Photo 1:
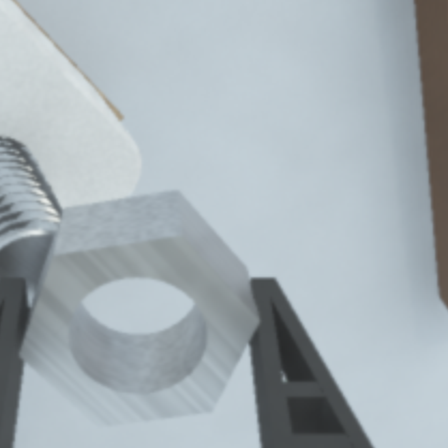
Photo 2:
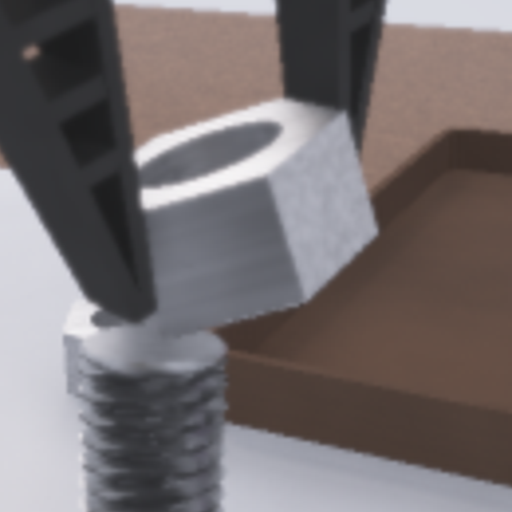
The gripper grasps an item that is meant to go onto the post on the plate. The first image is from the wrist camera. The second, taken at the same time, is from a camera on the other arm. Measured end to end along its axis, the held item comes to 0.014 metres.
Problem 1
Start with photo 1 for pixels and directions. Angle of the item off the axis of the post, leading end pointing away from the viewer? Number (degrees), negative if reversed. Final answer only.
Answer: 14
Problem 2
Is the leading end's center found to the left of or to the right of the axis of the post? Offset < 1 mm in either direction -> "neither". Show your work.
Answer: Leading end at (138, 282), post at (33, 279)
Gap along the axis ≈ 5.5 mm
Pushed straight on, it lands at (125, 260)
Its miss has a component of 90.9 px to the right
Scale that way ≈ 7.21 px/mm
Offset = 90.9 / 7.21 = 12.6 mm
Answer: right
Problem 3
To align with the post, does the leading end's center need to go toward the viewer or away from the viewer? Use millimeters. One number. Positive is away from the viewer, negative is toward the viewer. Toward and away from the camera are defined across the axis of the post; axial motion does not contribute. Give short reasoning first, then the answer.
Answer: Photo 1: leading end at (138, 282), post at (33, 279)
Photo 2: leading end at (245, 272), post at (153, 342)
Let g be the gap along the axis, d the offset away from photo 1's camera, and s the offset to the right in photo 1
s ≈ 12.6 mm
In photo 1 it looks 5.7 mm out along the axis: 0.61 g + 0.79 d - 0.08 s = 5.7
In photo 2 it looks 7.7 mm out along the axis: 0.96 g - 0.14 d + 0.24 s = 7.7
Solving: g = 5.5 mm, d = 4.3 mm
Answer: -4.3
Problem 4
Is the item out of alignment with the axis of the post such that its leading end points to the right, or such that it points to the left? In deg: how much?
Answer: right, 16 degrees
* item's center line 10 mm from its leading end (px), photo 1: (137, 322)
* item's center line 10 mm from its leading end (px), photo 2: (216, 186)
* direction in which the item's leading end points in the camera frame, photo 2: [0.32, 0.82, 0.48]
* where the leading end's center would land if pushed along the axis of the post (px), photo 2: (243, 321)
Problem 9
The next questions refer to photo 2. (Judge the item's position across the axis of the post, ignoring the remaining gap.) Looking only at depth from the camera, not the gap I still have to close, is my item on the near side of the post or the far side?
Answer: It's on the far side.
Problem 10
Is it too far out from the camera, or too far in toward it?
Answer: Too far out from the camera, 9.1 mm.
